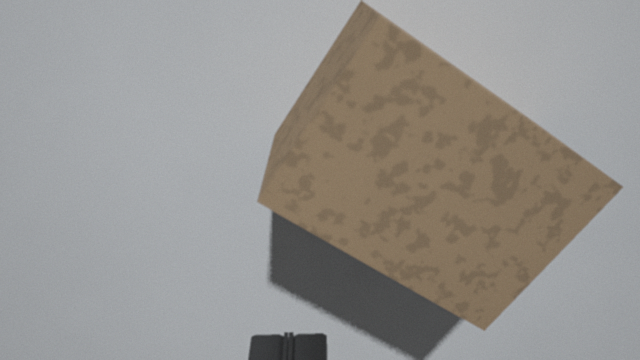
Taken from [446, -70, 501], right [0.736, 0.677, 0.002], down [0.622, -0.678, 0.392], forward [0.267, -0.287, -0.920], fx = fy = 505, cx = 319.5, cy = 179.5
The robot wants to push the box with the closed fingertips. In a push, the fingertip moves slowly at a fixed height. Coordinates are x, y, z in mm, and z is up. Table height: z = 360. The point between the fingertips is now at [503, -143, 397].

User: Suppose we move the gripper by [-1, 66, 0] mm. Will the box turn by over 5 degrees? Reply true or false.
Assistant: true

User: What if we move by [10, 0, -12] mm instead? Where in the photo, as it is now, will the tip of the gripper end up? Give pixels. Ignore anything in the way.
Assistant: [318, 339]

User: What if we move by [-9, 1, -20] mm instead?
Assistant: [271, 282]
